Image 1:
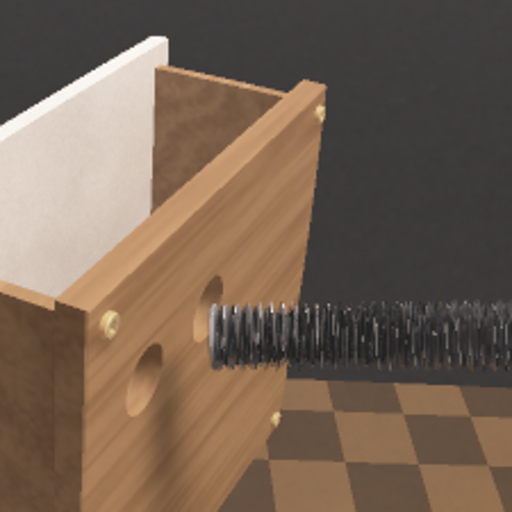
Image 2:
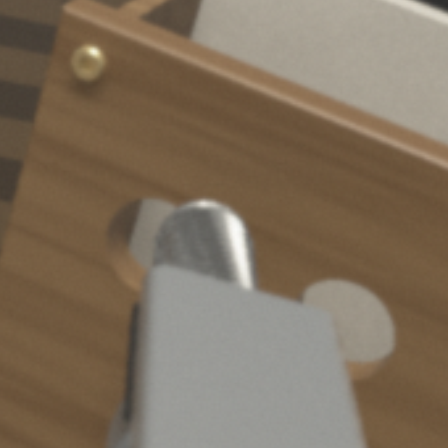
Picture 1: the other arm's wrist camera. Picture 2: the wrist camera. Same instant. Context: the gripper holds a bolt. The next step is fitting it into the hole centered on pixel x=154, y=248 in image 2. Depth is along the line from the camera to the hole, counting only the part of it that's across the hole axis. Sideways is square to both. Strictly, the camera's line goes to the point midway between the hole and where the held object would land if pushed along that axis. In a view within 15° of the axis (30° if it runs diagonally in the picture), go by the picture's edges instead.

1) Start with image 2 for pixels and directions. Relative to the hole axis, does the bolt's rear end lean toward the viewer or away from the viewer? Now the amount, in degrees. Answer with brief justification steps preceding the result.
Tip at (203, 246)
10 mm back along its center line: (204, 273)
If it were straight, that would be at (171, 276)
The difference has a component of 22.1 px toward the viewer
At about 7.42 px/mm, that's 22.1 / 7.42 = 3.0 mm
Its rear end leans asin(3.0 / 10) = 17° that way, so its tip points away from the viewer
Answer: Toward, 17°
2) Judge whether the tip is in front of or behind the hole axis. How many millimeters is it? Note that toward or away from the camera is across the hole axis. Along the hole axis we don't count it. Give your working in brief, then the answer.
Image 2: tip at (203, 246), hole at (154, 248)
Image 1: tip at (211, 337), hole at (145, 379)
Let g be the gap along the axis, d the offset away from image 2's camera, and s the offset downward in image 2
s ≈ 3.9 mm
In image 2 it looks -4.5 mm out along the axis: 0.52 g + 0.86 d - 0.01 s = -4.5
In image 1 it looks 8.2 mm out along the axis: 0.94 g + 0.09 d + 0.33 s = 8.2
Solving: g = 8.3 mm, d = -10.2 mm
Answer: In front, 10.2 mm
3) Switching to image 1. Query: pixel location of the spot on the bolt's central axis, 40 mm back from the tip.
(444, 335)
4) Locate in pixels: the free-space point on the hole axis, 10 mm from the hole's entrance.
(196, 399)
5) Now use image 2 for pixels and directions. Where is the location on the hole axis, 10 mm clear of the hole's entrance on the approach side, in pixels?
(123, 276)
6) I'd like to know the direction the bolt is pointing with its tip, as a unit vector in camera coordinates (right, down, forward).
[0.04, -0.31, 0.95]
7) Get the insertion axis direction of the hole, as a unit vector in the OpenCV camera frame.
[0.41, -0.35, 0.84]
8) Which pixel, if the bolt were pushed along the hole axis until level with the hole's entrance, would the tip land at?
(227, 222)
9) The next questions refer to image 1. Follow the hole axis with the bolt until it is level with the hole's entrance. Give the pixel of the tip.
(168, 322)
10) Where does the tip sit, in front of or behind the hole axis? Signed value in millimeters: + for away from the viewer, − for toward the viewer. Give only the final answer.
+1.5
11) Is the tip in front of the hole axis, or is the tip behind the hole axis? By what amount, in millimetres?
Behind, 1.5 mm
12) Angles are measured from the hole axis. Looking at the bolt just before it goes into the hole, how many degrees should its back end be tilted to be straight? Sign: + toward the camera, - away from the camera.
+9°
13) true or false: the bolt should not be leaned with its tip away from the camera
false
